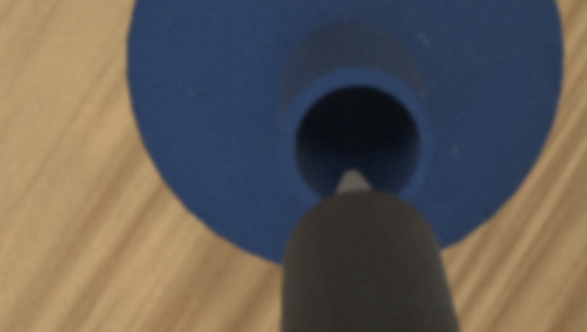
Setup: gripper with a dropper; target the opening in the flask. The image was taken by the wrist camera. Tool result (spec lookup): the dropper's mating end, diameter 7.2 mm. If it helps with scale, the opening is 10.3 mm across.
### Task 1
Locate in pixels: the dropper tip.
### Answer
(352, 179)
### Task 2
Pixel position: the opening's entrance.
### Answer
(357, 147)
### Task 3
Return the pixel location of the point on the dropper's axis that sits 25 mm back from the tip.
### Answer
(364, 294)
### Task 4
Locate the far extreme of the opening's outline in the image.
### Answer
(364, 208)
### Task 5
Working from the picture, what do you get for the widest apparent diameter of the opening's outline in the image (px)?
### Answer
127 px
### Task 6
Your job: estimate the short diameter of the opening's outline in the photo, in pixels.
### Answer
123 px
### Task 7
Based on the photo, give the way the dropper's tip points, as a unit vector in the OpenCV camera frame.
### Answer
[-0.05, -0.11, 0.99]
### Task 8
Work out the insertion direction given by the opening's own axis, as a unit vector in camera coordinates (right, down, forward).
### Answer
[-0.05, -0.11, 0.99]
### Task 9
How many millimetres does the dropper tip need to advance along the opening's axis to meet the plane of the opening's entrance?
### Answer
4.9 mm
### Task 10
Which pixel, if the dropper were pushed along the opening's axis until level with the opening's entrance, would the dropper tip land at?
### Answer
(350, 162)
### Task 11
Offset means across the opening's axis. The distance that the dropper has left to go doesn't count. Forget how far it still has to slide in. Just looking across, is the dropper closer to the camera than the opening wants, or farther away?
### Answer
farther away
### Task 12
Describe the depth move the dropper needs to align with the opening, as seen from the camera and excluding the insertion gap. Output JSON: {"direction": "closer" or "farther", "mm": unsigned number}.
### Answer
{"direction": "closer", "mm": 1.2}
